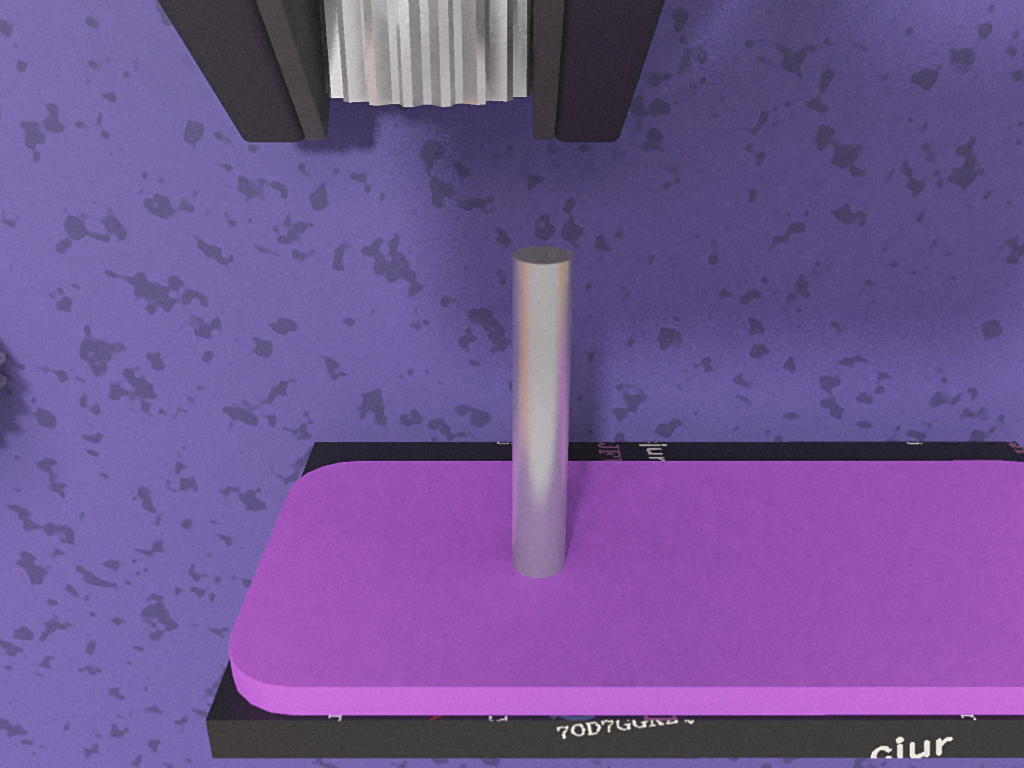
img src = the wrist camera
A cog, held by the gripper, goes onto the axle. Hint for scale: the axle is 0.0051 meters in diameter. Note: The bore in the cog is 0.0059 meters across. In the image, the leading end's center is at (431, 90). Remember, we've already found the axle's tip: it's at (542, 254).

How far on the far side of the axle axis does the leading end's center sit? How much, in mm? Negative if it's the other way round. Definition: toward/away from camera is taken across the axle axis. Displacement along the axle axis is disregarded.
19.3

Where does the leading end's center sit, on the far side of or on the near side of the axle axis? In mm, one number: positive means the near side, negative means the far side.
-19.3

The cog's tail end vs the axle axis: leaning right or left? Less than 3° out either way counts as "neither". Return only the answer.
neither
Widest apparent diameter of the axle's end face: 61 px
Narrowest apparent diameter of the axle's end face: 19 px
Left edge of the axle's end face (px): (512, 255)
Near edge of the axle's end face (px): (544, 264)
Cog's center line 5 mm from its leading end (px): (429, 35)
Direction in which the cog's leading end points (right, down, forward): [0.00, 0.90, 0.43]
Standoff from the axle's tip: 10.5 mm
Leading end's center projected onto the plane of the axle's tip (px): (435, 198)
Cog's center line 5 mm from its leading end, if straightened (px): (429, 35)
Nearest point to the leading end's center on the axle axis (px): (544, 125)
